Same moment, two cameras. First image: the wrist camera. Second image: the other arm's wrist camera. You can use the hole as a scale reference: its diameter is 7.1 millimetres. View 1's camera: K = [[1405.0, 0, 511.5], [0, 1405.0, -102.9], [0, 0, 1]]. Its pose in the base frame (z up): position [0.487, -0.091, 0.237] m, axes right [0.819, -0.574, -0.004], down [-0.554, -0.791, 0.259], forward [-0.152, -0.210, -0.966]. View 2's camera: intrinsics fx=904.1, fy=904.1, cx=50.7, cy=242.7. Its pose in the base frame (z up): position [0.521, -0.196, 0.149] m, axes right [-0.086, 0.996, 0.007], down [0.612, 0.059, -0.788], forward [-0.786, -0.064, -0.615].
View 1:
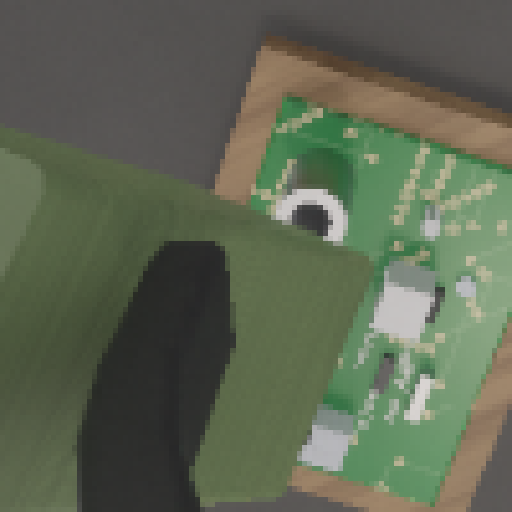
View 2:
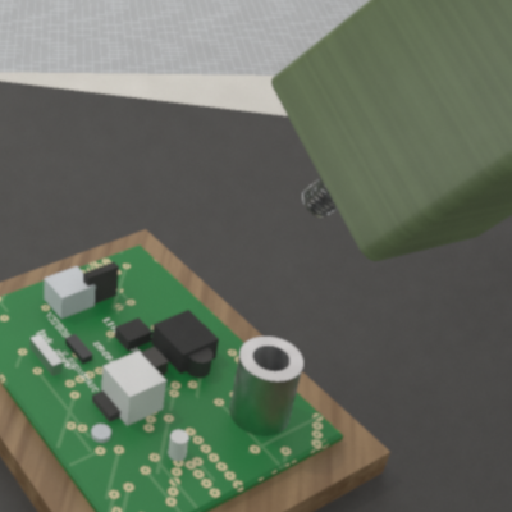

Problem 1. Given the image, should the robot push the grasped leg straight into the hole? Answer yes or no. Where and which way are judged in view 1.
No. Swing the grasped leg's rear end 14° right and 32° farther from the camera, pivoting on its tip. Shift the grasped leg 3.9 mm right and 1.3 mm closer to the camera. Then push it straight in.
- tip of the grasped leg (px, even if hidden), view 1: (247, 336)
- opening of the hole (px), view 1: (310, 221)
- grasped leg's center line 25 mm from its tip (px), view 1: (197, 329)
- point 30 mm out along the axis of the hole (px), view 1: (281, 320)
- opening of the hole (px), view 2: (271, 358)
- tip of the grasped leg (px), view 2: (314, 203)
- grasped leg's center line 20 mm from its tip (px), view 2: (404, 140)
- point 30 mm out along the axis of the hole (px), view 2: (298, 234)
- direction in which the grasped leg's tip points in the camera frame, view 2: [-0.48, 0.46, 0.74]
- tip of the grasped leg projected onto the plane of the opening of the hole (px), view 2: (281, 346)
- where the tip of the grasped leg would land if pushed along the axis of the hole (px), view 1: (285, 221)
